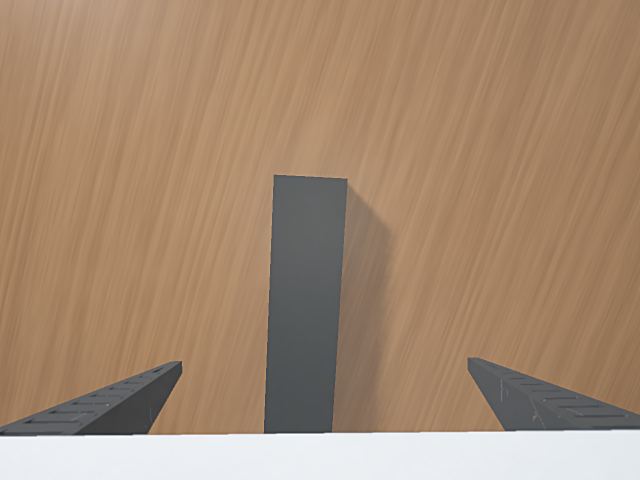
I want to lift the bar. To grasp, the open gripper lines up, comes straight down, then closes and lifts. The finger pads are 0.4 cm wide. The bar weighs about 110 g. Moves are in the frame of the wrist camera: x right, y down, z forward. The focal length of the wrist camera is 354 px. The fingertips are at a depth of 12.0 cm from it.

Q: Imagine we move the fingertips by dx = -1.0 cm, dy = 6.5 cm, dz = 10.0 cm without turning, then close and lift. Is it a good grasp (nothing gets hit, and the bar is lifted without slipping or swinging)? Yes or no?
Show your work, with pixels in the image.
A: Open fingertips: [228, 414] and [384, 412]
Their height above the table: 0.4 cm
Way in: clear.
The fingers overlap it by 1.5 cm from their tips.
Width at the pads: 3.9 cm
Once gripped, the pads press on it head-on.
Weight: about 110 g
Center of mass: [304, 311], 6.7 cm horizontally from the middle of where it's gripped
The pads can hold that.
Answer: Yes
